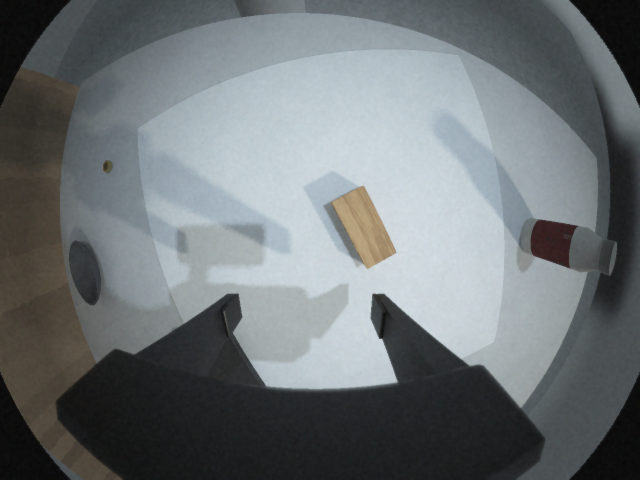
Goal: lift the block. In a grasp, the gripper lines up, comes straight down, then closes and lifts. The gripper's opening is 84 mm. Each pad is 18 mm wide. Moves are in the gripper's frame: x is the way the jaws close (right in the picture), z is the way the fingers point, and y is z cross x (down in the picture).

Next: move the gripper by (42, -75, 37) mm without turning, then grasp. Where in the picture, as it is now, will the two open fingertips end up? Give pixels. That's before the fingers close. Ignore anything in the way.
(304, 186) and (414, 189)

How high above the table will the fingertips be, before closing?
10 mm

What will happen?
A finger catches its edge, and pushes it aside.
